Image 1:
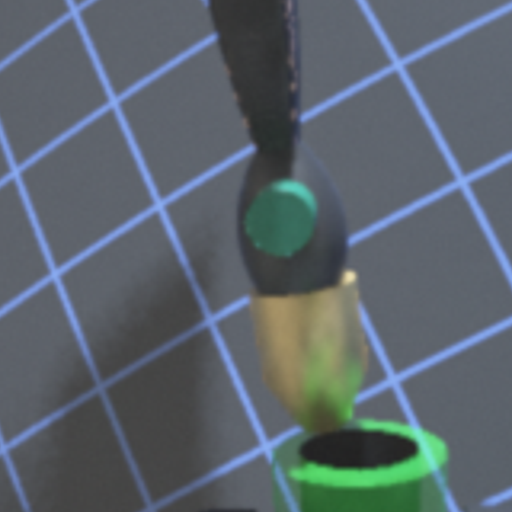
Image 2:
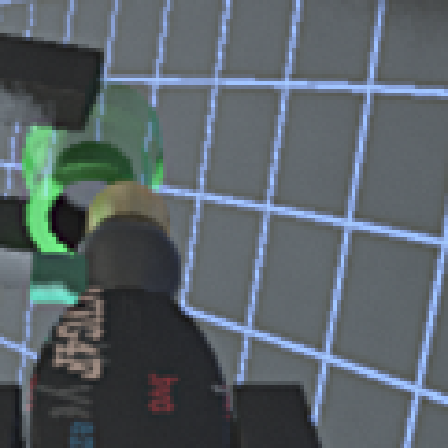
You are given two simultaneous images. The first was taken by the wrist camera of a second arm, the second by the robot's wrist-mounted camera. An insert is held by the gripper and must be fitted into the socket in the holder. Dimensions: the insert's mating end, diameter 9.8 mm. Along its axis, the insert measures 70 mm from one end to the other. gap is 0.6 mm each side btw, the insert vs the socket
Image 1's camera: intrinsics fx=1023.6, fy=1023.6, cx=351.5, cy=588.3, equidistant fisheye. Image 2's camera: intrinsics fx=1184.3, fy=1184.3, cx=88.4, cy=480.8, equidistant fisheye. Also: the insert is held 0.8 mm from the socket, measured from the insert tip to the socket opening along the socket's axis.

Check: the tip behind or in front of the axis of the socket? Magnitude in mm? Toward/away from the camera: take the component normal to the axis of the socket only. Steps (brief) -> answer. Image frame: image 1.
Image 1: tip at [324, 424], socket at [359, 448]
Image 2: tip at [128, 202], socket at [90, 219]
Let g be the gap along the axis, d the offset away from image 1's camera, and s the offset to the right in image 1
s ≈ -3.2 mm
In image 1 it looks 2.3 mm out along the axis: 0.94 g + 0.35 d + 0.01 s = 2.3
In image 2 it looks 4.5 mm across the axis (right is positive): 1.0 d + 0.01 s = 4.5
Solving: g = 0.8 mm, d = 4.5 mm
Answer: behind, 4.5 mm
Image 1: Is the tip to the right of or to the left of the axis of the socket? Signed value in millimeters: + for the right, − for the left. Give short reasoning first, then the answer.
Tip at [324, 424], socket at [359, 448]
Gap along the axis ≈ 0.8 mm
Pushed straight in, it lands at [324, 432]
Its miss has a component of 34.2 px to the left
Scale that way ≈ 10.78 px/mm
Offset = 34.2 / 10.78 = 3.2 mm
Answer: -3.2
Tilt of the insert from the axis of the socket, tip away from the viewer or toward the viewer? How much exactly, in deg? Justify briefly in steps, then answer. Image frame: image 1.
If it were straight, the insert would be seen about 71° from end-on
It's seen about 71° from end-on
Its tail end leans 71 - 71 = 0°
Answer: 0°
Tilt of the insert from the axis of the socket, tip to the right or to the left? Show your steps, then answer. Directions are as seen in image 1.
Tip at [324, 424]
30 mm back along its center line: [272, 107]
If it were straight, that would be at [313, 103]
The difference has a component of 41.1 px to the left
At about 11.58 px/mm, that's 41.1 / 11.58 = 3.5 mm
Its tail end leans asin(3.5 / 30) = 7° that way, so its tip points to the right
Answer: right
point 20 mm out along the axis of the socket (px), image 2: [86, 312]
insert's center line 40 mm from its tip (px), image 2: [127, 374]
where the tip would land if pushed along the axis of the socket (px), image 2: [128, 198]
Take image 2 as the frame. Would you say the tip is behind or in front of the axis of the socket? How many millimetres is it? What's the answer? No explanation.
in front, 3.1 mm
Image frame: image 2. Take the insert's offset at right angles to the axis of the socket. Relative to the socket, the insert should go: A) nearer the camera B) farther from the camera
B
